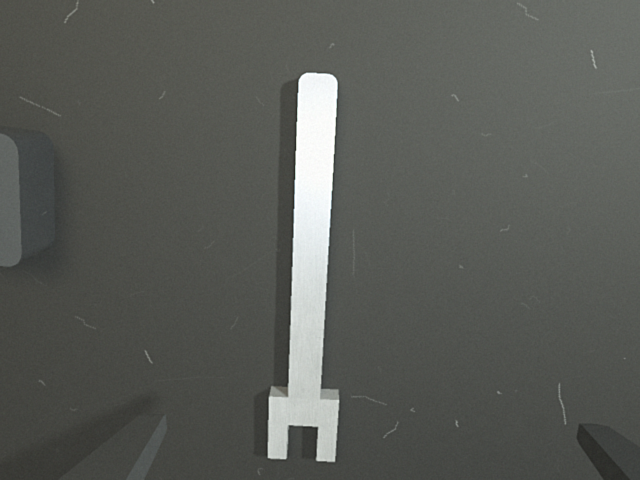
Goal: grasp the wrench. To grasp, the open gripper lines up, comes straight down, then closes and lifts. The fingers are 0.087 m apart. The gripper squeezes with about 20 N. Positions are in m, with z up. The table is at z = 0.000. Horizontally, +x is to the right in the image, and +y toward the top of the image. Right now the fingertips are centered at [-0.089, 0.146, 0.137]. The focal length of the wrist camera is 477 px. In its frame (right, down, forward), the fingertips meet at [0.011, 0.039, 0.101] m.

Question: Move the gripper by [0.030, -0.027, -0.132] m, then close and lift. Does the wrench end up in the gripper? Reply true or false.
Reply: false

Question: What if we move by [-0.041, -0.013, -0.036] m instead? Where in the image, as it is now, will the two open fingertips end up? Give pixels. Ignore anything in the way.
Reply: [73, 381] and [368, 388]

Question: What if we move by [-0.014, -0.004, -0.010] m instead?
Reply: [123, 409] and [491, 417]

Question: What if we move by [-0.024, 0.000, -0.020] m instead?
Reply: [98, 371] and [442, 378]
